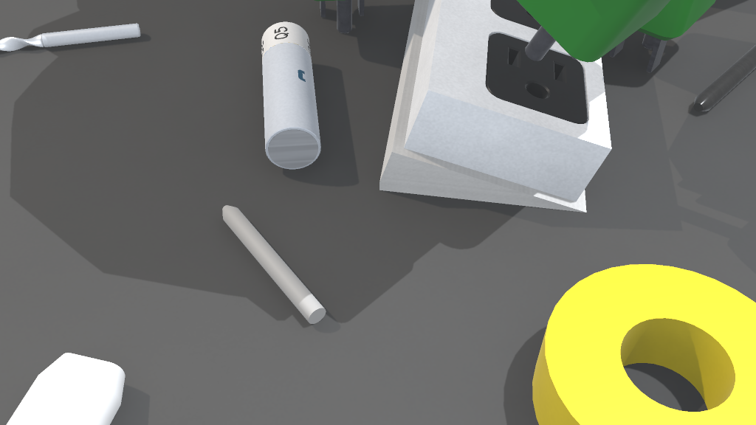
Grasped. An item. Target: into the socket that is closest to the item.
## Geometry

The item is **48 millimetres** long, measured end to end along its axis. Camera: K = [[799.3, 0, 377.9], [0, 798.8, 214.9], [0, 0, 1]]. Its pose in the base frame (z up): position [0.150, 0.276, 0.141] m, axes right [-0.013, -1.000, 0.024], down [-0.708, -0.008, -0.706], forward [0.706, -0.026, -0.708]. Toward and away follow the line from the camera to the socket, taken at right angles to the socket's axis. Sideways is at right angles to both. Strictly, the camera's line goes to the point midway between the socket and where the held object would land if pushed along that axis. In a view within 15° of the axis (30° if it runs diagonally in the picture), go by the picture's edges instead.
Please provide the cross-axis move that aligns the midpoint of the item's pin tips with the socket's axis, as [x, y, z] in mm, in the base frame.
[3.1, -2.8, -0.6]
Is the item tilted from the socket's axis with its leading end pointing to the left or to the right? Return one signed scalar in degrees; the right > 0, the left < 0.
-7
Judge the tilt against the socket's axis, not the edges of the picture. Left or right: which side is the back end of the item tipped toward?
Right
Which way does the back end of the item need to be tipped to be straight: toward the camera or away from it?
The back end needs to be tipped away from the camera.
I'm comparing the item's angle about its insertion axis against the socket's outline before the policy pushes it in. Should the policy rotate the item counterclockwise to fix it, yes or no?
Yes.
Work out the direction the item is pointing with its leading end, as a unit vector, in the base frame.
[0.32, 0.24, -0.92]
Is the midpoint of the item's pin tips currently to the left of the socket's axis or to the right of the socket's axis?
left
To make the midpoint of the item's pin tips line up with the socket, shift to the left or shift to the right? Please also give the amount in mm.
right, 1.4 mm
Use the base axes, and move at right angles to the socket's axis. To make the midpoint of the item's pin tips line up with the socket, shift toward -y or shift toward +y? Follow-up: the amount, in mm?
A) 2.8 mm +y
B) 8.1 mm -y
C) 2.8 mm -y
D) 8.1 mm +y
C
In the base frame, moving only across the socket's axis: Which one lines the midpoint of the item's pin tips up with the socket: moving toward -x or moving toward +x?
+x
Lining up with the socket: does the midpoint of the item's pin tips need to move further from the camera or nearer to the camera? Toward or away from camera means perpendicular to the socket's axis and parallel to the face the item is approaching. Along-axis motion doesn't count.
further
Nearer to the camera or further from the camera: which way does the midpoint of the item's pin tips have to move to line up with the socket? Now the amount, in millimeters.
further, 4.0 mm
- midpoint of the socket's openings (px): (537, 75)
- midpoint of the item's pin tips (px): (548, 43)
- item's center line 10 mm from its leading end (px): (568, 17)
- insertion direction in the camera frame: [-0.28, 0.65, 0.70]
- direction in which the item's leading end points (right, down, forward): [-0.27, 0.42, 0.87]
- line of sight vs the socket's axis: 59°
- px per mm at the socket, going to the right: 4.0
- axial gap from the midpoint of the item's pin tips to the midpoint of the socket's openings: 11.6 mm
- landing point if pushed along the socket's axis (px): (528, 80)
